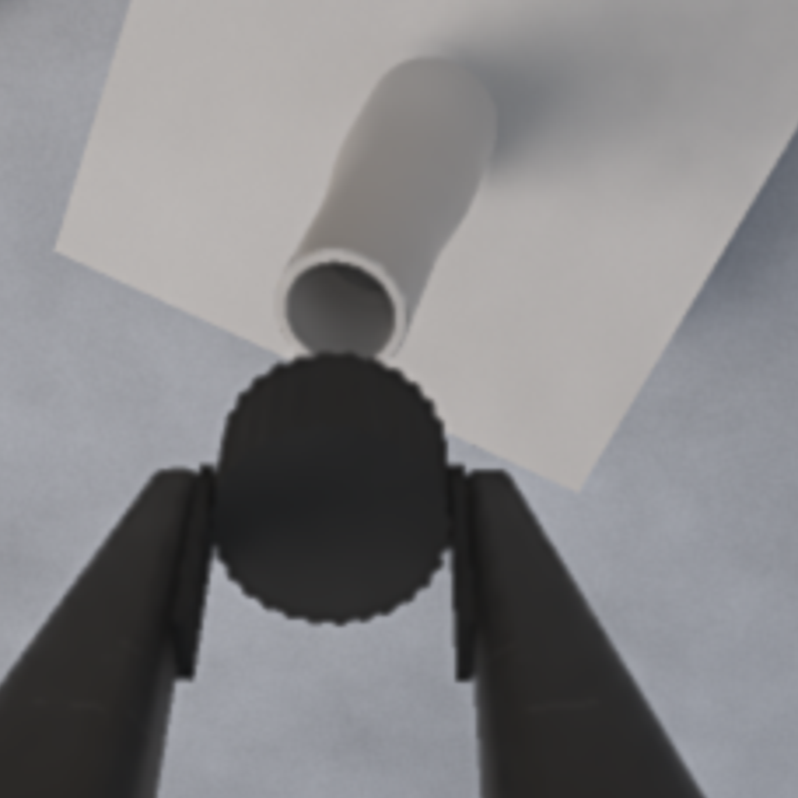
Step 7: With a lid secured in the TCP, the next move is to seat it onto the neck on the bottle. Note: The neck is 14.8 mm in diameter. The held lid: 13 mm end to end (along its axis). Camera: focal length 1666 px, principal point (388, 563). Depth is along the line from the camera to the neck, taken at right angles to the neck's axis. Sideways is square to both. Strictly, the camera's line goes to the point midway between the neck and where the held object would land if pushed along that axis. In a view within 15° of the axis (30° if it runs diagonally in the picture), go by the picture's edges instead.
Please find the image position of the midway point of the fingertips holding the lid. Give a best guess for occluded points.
(333, 491)
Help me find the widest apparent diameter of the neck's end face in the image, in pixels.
139
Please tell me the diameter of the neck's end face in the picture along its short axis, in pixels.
121
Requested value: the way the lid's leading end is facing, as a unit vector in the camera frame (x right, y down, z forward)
[0.00, -0.58, 0.81]
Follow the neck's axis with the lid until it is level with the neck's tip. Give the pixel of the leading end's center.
(390, 318)
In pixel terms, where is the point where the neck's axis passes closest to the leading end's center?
(277, 445)
